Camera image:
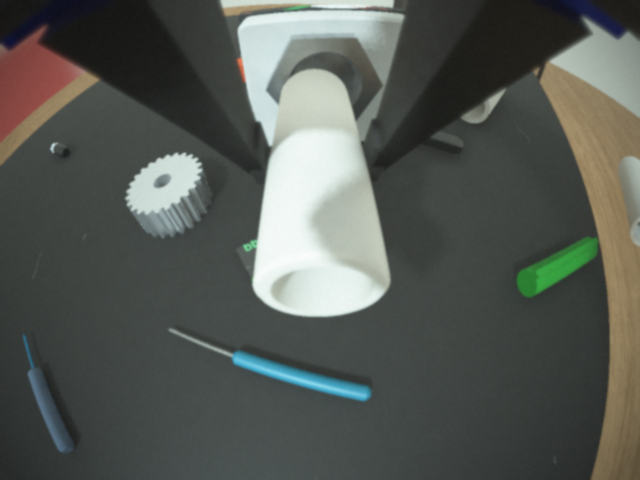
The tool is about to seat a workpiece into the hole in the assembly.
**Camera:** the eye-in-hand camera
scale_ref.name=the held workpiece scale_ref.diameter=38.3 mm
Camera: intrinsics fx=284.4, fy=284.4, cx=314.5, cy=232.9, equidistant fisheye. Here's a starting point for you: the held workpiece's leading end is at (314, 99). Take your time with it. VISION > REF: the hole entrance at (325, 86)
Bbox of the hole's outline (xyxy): [291, 55, 358, 114]
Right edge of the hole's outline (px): (358, 81)
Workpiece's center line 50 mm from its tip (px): (316, 149)
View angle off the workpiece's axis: 25 degrees
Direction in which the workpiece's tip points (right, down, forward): [-0.02, -0.79, 0.61]
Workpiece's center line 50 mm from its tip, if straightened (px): (321, 152)
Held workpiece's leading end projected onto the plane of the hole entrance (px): (313, 96)
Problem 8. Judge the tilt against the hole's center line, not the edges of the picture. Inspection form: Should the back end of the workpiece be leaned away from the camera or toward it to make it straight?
The back end should be leaned 2° away from the camera.
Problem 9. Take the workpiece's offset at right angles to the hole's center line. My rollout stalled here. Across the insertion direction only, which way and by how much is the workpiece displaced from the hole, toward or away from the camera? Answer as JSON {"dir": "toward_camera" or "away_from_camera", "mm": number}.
{"dir": "away_from_camera", "mm": 5.9}
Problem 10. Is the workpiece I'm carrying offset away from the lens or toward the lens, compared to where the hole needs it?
It's offset away from the lens.
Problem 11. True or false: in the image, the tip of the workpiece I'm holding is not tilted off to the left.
True
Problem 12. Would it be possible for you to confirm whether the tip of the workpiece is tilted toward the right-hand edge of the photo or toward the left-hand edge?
It is tilted toward the right-hand edge.
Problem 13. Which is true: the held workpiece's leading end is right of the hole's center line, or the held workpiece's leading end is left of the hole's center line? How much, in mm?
Left, 7.6 mm
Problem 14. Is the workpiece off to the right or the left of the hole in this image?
The left
